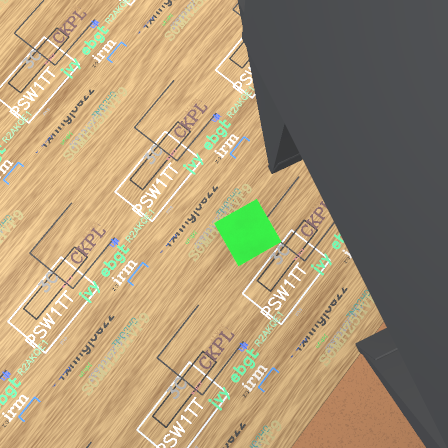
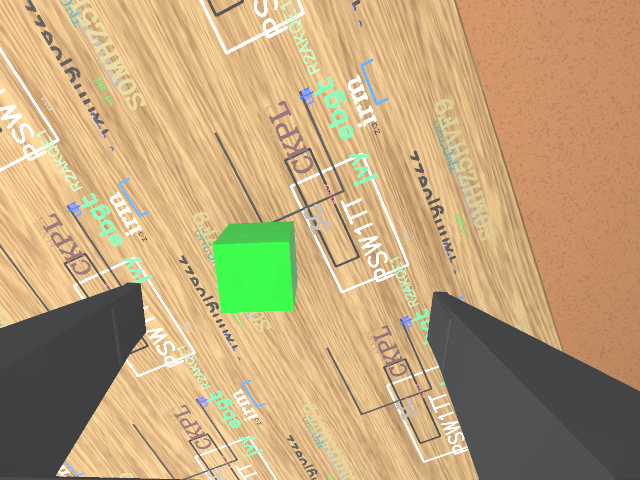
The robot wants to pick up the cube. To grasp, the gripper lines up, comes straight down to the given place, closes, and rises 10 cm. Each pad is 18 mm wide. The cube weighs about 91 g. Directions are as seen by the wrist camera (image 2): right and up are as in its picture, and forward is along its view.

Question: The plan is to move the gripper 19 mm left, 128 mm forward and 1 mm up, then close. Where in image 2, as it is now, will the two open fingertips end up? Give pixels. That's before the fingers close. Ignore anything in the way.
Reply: (198, 275) and (352, 279)

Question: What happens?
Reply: It's held firmly, and lifts cleanly.
